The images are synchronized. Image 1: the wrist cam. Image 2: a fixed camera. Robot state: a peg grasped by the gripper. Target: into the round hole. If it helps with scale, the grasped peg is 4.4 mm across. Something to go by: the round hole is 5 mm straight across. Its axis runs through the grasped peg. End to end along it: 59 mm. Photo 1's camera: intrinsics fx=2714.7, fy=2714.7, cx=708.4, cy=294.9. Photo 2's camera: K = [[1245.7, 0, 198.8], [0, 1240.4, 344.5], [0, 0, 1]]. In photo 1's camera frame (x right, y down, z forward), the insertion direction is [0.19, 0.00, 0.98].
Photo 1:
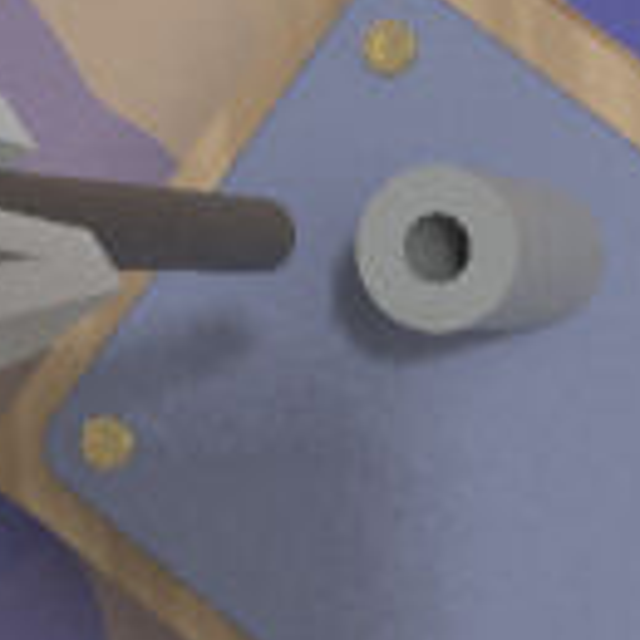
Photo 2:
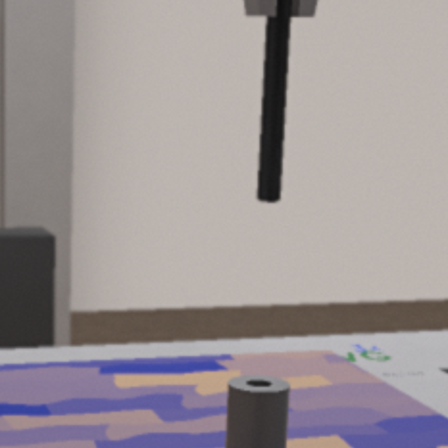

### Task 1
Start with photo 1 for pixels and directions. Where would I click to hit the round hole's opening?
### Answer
x=436, y=248
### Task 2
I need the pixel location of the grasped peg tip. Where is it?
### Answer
x=262, y=235
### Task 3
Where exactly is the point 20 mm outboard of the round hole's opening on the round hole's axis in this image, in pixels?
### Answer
x=344, y=241
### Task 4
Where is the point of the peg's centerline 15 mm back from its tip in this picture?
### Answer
x=163, y=229
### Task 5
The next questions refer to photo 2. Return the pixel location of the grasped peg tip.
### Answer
x=268, y=201
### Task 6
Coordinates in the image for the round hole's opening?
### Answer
x=259, y=383
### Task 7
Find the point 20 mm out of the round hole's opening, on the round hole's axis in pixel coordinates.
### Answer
x=264, y=279
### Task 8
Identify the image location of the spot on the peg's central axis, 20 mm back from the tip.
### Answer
x=274, y=89
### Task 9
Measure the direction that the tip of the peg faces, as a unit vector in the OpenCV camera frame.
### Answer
[-0.04, 0.97, 0.23]
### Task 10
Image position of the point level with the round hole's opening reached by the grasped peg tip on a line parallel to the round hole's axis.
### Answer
x=258, y=383
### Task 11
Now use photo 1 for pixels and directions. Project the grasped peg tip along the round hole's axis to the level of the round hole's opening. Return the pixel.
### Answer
x=435, y=247
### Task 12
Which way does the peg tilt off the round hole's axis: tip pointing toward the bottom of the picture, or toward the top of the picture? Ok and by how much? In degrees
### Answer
0 degrees
